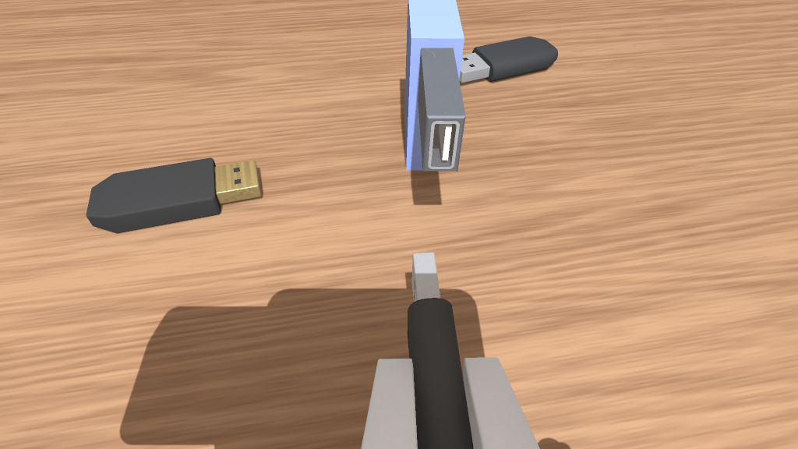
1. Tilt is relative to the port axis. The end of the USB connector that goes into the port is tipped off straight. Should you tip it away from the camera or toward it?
away

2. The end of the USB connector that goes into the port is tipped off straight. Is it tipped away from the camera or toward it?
toward

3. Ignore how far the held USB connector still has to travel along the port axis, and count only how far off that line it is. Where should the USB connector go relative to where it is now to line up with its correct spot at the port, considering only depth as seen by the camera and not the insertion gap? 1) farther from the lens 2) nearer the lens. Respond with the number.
2

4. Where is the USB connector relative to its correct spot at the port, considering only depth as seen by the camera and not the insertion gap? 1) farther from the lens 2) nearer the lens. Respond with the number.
1

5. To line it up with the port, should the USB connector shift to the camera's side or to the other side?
the camera's side

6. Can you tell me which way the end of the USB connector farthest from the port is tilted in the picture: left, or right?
Right

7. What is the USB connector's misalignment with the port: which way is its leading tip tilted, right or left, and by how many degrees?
Left, 3 degrees

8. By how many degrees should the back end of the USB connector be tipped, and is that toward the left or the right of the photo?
3°, toward the left.

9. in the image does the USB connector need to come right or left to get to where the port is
right
